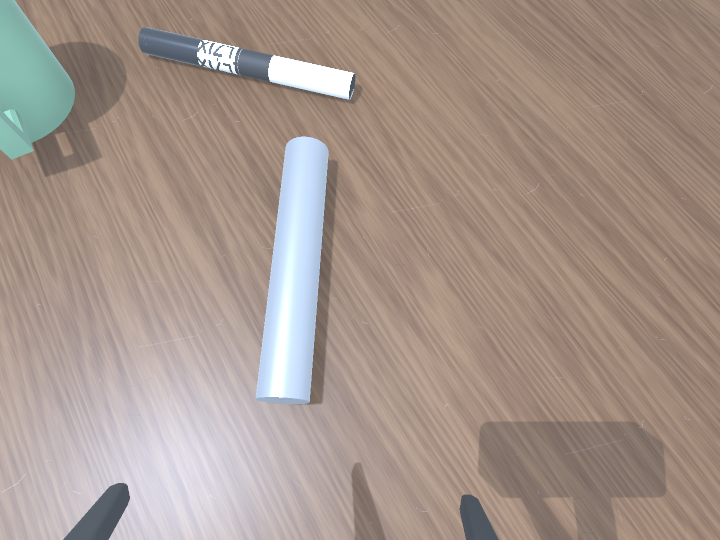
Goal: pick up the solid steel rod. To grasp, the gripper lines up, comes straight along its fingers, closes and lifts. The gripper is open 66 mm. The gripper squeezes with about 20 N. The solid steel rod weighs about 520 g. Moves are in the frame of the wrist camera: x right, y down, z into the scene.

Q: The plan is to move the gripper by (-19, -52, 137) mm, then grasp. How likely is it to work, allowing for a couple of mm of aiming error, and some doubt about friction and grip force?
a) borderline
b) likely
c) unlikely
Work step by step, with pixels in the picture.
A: Open fingertips: (228, 254) and (361, 259)
Their height above the table: 24 mm
Way in: clear.
The fingers overlap it by 4 mm from their tips.
They meet a corner or a slope.
That's too steep for friction to hold.
Answer: c

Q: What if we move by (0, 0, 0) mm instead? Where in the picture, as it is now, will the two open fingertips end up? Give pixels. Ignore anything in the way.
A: (128, 493) and (460, 504)

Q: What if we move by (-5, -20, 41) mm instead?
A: (183, 353) and (412, 361)

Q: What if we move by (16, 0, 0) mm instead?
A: (211, 491) and (542, 502)

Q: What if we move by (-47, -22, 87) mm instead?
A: (118, 326) and (289, 332)

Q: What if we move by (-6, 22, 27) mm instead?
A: (157, 529) and (415, 537)

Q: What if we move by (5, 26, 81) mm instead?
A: (250, 456) and (427, 462)

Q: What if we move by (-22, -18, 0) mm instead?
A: (20, 401) and (352, 413)
